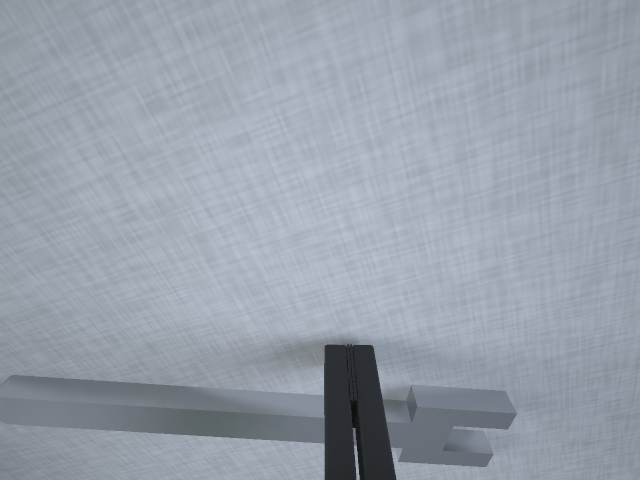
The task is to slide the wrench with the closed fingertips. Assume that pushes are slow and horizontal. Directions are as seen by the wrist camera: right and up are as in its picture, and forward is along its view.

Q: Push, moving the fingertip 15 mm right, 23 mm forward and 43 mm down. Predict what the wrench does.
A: It slides, and turns clockwise by about 15° (seen from above).
